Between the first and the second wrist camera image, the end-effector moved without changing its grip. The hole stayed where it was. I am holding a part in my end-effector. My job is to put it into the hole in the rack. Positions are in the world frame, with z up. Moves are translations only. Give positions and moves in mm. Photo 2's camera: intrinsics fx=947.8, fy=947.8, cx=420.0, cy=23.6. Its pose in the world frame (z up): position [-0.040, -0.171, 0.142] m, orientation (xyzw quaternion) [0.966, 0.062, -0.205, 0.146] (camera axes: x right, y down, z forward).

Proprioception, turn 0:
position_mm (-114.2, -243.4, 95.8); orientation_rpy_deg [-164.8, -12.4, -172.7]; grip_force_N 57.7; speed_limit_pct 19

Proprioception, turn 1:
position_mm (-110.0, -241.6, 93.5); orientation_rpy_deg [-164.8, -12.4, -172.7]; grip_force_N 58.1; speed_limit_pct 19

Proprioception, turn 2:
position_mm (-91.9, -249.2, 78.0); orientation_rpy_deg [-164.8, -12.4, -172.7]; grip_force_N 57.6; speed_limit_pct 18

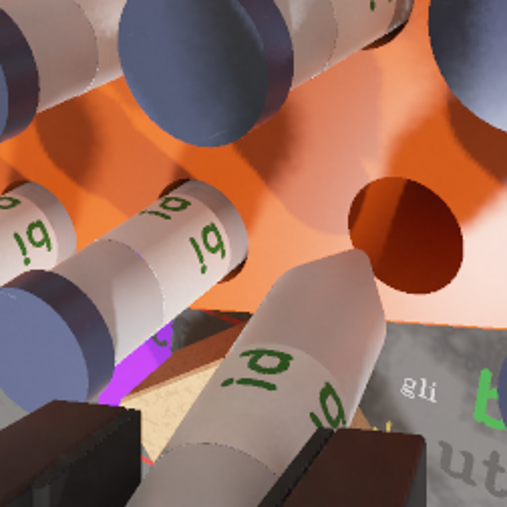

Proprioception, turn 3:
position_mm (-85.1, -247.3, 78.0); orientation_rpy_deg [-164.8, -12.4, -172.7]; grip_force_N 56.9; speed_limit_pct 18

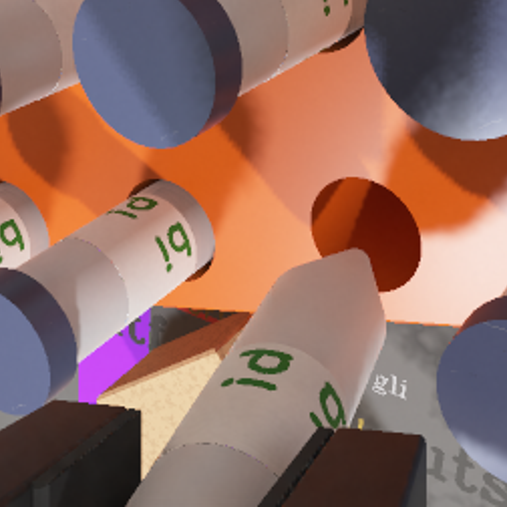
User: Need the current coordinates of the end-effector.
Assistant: (-85.1, -247.3, 78.0)

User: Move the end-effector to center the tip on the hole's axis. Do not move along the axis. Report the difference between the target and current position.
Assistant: (-1.9, 0.6, 0.0)

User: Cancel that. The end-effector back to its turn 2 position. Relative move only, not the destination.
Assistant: (-6.8, -1.9, 0.0)
